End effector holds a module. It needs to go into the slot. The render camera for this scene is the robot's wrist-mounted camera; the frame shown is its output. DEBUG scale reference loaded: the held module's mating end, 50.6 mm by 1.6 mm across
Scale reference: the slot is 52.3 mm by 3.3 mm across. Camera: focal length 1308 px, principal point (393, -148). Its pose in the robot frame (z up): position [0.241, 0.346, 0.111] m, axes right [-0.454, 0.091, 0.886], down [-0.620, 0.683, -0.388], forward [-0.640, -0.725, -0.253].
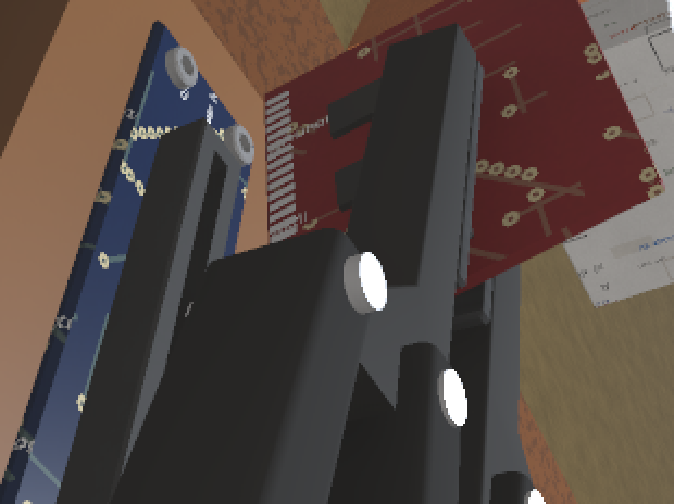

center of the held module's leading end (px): (270, 218)
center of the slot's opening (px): (185, 318)
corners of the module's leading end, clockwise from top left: (263, 97), (269, 105), (279, 379), (271, 369)
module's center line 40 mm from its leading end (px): (561, 68)
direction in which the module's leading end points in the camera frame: [-0.87, 0.47, 0.11]
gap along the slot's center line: 7 mm
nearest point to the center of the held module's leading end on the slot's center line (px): (240, 299)
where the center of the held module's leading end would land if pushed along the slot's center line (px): (219, 237)
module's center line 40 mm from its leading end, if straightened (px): (572, 107)
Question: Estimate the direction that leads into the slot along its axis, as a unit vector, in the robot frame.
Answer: [0.00, 0.00, -1.00]
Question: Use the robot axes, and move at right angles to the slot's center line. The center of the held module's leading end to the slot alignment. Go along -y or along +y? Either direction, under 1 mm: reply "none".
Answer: +y
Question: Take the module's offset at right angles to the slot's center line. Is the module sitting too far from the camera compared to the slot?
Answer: Yes
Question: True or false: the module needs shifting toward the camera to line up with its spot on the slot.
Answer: True
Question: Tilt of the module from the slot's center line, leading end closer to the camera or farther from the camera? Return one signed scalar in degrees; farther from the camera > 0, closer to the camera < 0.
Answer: -7
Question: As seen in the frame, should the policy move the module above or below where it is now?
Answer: Below
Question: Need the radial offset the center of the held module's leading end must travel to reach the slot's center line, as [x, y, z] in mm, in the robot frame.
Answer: [6.9, 13.5, 0.0]
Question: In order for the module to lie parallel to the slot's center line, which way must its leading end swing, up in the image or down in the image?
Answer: up
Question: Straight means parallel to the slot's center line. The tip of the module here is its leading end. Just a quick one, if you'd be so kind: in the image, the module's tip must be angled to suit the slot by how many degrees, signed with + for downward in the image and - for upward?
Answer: -7°
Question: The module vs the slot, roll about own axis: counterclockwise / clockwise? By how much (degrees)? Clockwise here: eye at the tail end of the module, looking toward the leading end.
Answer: clockwise, 1 degree
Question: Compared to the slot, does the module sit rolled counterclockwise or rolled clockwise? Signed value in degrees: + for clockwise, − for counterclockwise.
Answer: 1
